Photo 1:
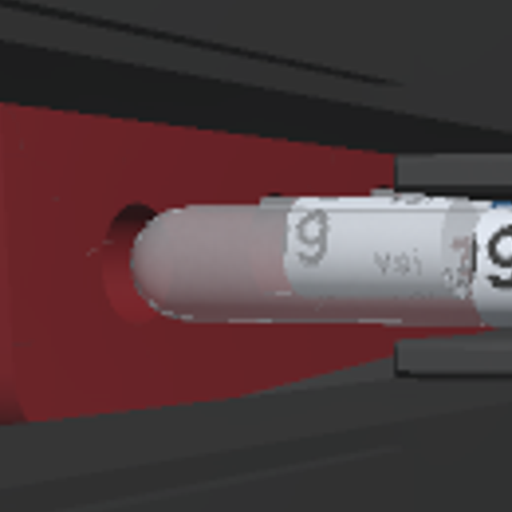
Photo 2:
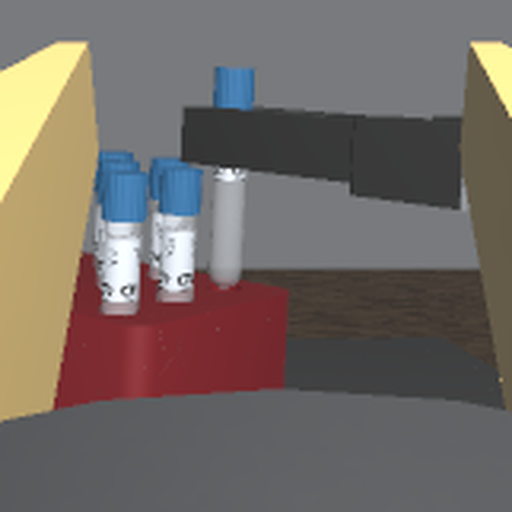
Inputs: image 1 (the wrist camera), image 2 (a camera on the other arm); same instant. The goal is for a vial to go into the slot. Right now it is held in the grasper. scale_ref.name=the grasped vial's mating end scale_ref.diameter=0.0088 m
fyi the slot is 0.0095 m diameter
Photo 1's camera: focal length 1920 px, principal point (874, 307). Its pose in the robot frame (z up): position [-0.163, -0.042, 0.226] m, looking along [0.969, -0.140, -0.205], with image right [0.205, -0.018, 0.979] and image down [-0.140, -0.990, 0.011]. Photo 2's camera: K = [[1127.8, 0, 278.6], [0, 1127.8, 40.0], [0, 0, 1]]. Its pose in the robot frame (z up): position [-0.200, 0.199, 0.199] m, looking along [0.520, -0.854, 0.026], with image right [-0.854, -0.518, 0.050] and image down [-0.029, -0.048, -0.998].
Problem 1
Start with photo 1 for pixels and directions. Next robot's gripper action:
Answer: It's lined up and straight, so push it straight in.
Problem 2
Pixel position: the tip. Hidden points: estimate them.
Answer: (140, 263)
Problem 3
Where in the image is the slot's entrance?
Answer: (138, 263)
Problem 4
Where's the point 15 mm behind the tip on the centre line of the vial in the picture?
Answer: (317, 265)
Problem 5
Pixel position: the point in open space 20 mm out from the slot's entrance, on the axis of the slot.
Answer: (375, 265)
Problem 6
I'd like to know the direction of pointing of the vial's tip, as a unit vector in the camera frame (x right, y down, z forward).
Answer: [-0.98, -0.01, 0.20]
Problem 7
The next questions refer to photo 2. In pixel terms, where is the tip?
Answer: (223, 287)
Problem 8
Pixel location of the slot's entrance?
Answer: (224, 287)
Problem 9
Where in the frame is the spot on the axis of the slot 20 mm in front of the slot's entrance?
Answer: (227, 214)
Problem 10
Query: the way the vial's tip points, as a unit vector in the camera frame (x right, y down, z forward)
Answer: [-0.05, 1.00, -0.03]
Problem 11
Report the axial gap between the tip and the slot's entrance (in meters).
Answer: 0.000
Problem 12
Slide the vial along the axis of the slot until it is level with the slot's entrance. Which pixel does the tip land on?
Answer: (223, 287)
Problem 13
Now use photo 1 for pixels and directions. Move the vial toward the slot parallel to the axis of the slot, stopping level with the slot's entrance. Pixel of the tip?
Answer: (139, 263)
